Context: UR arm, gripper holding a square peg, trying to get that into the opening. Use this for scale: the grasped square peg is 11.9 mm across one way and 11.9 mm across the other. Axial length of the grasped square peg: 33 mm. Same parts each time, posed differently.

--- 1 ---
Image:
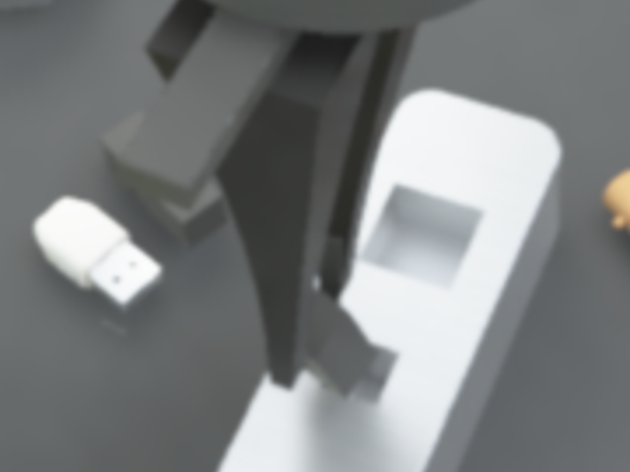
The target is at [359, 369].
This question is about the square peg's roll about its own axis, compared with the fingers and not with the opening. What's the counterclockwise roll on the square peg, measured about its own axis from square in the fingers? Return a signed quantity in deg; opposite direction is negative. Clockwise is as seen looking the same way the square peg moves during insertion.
-17

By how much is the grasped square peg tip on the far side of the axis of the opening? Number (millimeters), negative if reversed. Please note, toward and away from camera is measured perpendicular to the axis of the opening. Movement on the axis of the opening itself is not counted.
-0.2

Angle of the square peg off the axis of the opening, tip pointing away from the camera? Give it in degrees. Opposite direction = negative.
13

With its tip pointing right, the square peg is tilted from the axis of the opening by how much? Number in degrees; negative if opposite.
9

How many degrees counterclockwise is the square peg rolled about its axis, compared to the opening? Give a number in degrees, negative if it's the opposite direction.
-16

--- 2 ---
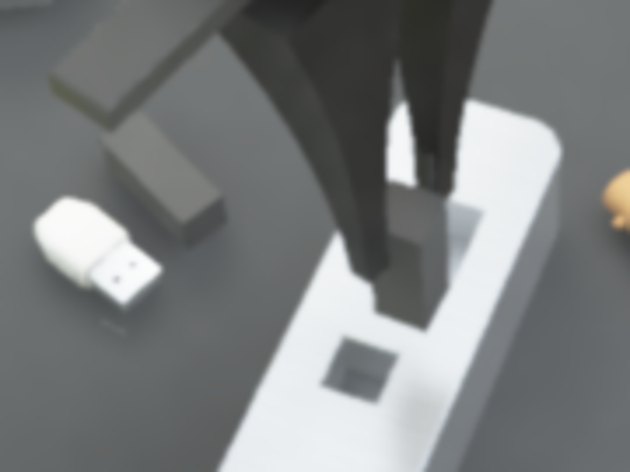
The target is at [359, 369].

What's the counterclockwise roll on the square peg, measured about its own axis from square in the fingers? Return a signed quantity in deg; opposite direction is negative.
13

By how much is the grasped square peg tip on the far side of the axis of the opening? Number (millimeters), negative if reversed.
2.0

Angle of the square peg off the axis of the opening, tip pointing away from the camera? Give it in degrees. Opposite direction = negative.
-1

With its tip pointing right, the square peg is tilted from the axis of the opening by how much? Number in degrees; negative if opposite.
0

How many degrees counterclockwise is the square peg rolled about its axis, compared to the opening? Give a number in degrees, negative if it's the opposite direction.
-3

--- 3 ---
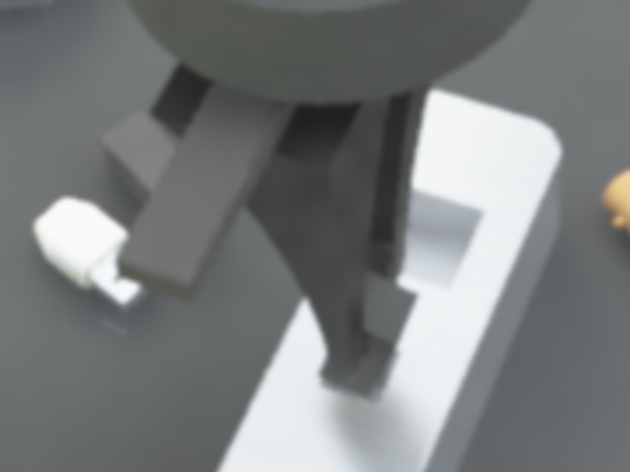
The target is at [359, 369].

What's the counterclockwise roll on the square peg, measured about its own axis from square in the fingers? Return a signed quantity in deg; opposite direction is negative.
2

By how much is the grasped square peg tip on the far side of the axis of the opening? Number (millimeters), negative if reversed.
-2.0

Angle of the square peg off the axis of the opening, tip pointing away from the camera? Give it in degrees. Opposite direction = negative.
11

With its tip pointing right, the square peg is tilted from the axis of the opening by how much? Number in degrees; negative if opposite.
-12

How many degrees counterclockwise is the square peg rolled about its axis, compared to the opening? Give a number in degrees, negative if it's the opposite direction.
1

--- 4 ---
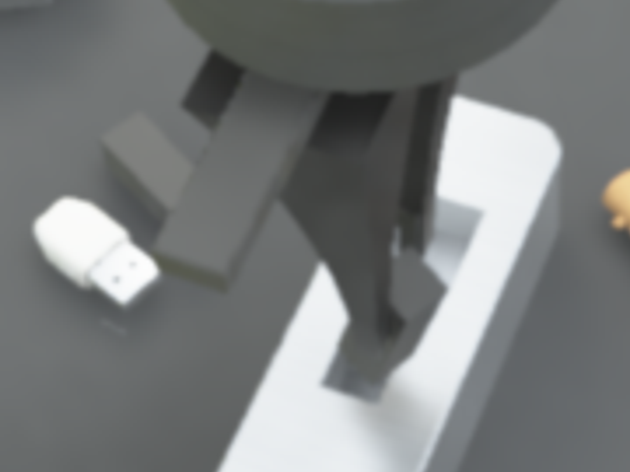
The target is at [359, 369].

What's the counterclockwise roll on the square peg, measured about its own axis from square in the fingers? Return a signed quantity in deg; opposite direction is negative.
-26

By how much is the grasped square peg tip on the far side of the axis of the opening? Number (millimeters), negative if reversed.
-1.8

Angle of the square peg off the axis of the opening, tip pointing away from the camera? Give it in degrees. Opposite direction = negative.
7

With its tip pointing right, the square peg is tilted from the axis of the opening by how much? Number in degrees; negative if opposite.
-14

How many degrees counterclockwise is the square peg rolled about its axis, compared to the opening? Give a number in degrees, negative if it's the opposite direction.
-25
